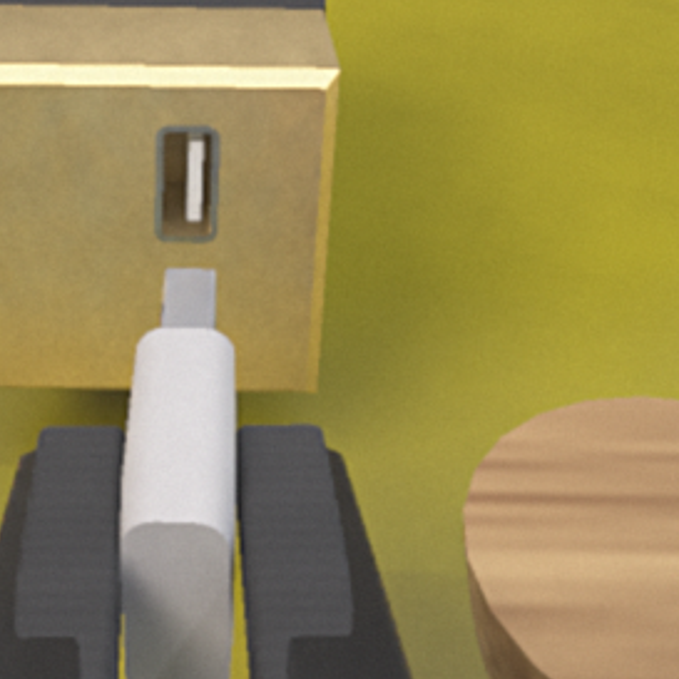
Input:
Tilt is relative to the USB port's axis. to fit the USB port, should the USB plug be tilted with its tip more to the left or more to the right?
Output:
left
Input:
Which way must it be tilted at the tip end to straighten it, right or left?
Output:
left
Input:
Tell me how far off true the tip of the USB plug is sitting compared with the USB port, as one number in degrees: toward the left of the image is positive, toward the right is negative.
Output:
-2.7°
